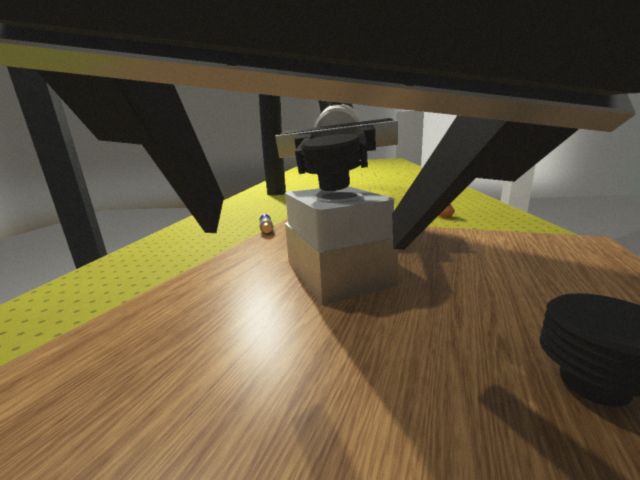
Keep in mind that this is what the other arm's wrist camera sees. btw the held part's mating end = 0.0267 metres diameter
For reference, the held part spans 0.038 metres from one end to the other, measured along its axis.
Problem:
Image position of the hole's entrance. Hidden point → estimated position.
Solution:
[339, 195]
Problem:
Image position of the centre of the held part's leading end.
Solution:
[334, 186]
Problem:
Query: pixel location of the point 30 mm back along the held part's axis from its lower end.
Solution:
[330, 150]
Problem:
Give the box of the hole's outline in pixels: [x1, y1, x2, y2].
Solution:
[321, 192, 358, 199]
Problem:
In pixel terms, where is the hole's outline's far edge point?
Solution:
[339, 192]
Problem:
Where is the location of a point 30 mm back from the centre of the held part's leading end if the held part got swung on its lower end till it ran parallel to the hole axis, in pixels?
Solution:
[333, 149]
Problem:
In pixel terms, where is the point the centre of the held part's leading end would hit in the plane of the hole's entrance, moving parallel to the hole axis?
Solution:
[334, 193]
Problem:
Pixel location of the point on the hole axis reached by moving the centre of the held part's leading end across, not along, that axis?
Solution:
[339, 187]
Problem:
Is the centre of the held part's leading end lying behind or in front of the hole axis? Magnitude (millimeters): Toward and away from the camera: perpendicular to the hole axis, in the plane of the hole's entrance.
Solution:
Can't tell exactly from this view: somewhere between 4 mm behind and 23 mm behind. A closer look or another angle would help.
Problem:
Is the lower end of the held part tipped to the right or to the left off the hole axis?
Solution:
Right
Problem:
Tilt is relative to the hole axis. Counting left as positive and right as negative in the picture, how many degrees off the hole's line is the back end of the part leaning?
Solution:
4°
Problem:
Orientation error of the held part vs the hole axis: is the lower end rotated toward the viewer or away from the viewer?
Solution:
Away
